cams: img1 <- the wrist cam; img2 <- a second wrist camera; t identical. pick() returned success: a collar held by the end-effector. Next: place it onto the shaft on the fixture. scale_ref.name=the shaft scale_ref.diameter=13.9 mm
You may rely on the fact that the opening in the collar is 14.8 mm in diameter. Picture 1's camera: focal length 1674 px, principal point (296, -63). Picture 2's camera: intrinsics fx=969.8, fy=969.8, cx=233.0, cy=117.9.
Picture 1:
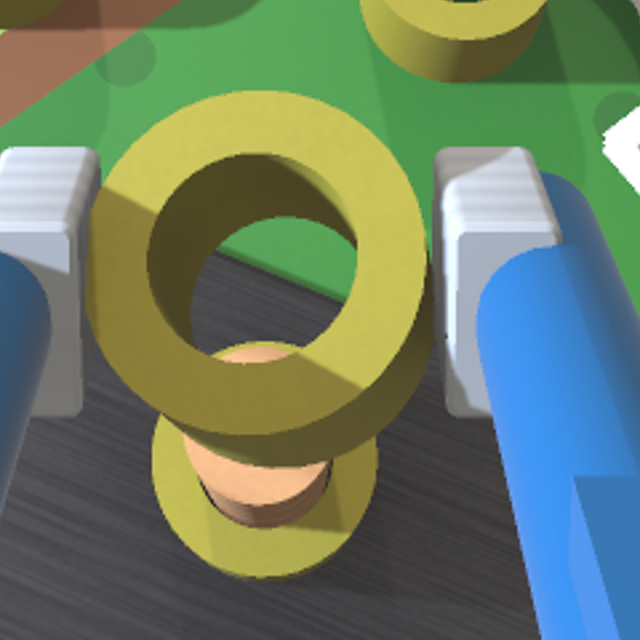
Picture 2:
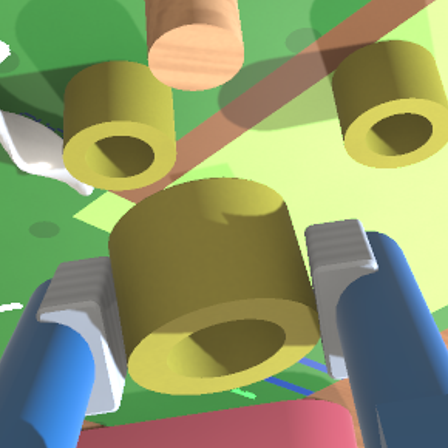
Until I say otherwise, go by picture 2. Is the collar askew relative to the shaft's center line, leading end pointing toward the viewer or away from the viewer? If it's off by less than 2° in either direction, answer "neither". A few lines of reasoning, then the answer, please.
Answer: If it were straight, the collar would be seen about 57° from end-on
It's seen about 58° from end-on
Its back end leans 58 - 57 = 1° away from the viewer, so its leading end points toward the viewer
So: neither

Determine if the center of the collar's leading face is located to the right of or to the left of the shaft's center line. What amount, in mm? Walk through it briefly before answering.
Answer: Leading end at (199, 231), shaft at (196, 58)
Gap along the axis ≈ 25.4 mm
Pushed straight on, it lands at (186, 87)
Its miss has a component of 12.3 px to the left
Scale that way ≈ 6.84 px/mm
Offset = 12.3 / 6.84 = 1.8 mm
So: Left, 1.8 mm

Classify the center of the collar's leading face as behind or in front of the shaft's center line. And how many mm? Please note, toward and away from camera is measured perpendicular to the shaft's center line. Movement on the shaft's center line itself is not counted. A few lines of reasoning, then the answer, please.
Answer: Leading end at (199, 231), shaft at (196, 58)
Gap along the axis ≈ 25.4 mm
Pushed straight on, it lands at (186, 87)
Its miss has a component of 28.1 px away from the viewer
Scale that way ≈ 4.63 px/mm
Offset = 28.1 / 4.63 = 6.1 mm
So: Behind, 6.1 mm

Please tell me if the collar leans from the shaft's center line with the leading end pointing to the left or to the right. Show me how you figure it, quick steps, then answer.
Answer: Leading end at (199, 231)
10 mm back along its center line: (214, 297)
If it were straight, that would be at (204, 298)
The difference has a component of 9.8 px to the right
At about 7.98 px/mm, that's 9.8 / 7.98 = 1.2 mm
Its back end leans asin(1.2 / 10) = 7° that way, so its leading end points to the left
So: Left

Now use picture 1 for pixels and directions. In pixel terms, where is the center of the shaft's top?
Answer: (258, 424)

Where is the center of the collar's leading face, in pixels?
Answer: (283, 309)

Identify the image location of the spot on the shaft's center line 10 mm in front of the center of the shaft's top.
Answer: (256, 410)

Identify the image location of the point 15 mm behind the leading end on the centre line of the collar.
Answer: (256, 263)

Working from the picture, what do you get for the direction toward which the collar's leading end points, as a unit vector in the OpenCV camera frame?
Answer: [0.12, 0.42, 0.90]

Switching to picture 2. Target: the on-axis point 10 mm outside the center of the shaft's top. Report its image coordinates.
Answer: (201, 111)

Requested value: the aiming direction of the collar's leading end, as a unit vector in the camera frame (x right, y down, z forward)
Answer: [-0.22, -0.76, 0.61]

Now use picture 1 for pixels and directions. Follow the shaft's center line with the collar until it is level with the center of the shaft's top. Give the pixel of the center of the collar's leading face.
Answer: (285, 359)
